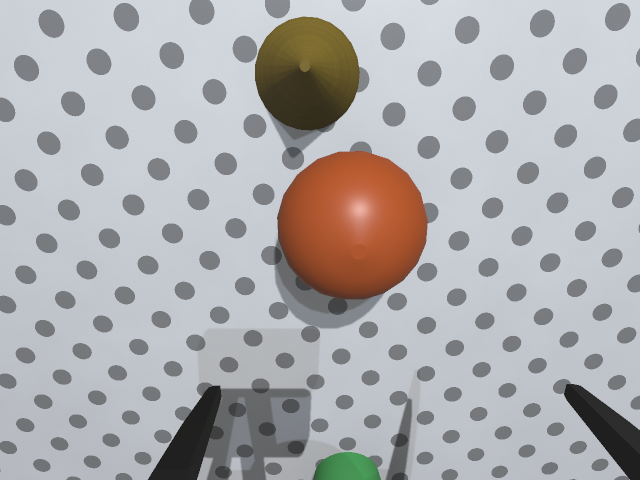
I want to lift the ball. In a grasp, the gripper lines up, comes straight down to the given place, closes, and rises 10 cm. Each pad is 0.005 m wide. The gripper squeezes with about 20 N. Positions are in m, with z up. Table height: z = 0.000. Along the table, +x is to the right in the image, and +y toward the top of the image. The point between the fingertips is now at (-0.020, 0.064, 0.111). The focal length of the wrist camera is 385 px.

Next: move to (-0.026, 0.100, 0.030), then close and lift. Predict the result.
It's held firmly, and lifts cleanly.

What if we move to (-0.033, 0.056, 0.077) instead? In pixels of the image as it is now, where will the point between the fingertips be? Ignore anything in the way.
(340, 343)

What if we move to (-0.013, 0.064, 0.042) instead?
(378, 286)

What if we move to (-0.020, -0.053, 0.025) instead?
(354, 450)

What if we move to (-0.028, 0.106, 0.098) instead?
(365, 236)

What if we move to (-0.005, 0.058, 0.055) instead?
(401, 310)

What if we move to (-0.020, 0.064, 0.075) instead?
(375, 325)

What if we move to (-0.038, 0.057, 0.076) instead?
(328, 339)

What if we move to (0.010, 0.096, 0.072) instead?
(461, 240)
